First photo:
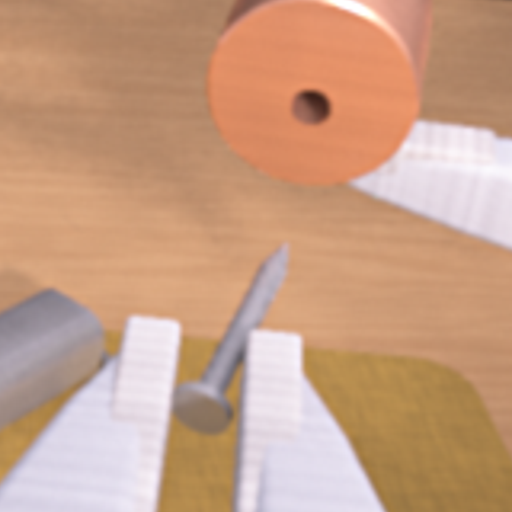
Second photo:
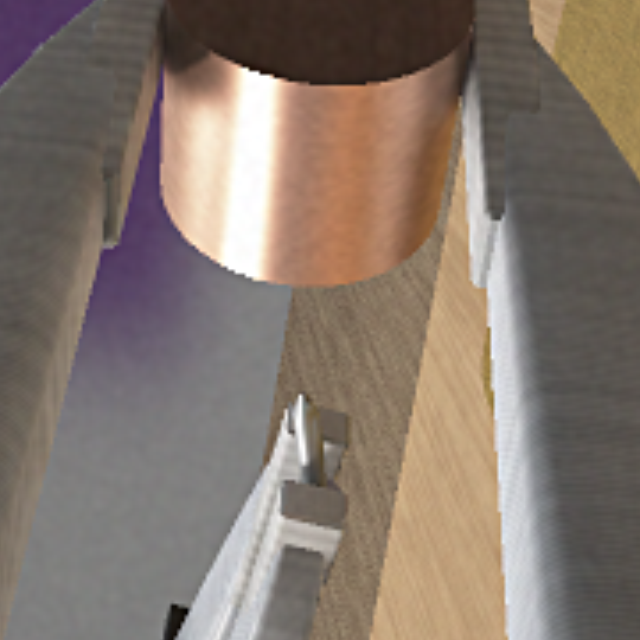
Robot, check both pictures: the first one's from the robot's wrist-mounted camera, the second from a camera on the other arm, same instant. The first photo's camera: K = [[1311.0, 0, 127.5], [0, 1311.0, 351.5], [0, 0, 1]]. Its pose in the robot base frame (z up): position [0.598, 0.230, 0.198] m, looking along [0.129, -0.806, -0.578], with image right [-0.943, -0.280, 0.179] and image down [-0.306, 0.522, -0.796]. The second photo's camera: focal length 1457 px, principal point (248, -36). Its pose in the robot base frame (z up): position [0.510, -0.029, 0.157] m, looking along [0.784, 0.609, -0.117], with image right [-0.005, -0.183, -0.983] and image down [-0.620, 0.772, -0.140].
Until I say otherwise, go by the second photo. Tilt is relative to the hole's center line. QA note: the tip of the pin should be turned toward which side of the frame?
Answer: Right
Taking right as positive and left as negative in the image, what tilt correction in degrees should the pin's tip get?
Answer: 7°
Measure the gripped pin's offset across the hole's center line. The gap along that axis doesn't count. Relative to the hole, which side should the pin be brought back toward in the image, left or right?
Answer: Left
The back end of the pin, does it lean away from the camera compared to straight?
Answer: Yes
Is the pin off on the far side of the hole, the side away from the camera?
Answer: No
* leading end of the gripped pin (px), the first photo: (286, 244)
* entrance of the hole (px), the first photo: (311, 107)
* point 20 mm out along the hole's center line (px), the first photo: (287, 193)
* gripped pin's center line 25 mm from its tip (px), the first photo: (204, 403)
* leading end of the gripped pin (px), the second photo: (302, 392)
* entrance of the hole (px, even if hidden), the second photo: (315, 187)
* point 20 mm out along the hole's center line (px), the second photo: (299, 328)
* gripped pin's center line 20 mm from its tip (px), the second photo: (314, 481)
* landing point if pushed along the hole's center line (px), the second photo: (325, 198)
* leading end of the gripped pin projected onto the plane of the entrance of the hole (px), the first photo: (320, 116)
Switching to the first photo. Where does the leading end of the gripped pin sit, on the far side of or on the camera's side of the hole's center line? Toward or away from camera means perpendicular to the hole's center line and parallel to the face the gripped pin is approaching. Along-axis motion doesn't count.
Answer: far side
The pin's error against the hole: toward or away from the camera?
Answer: Away
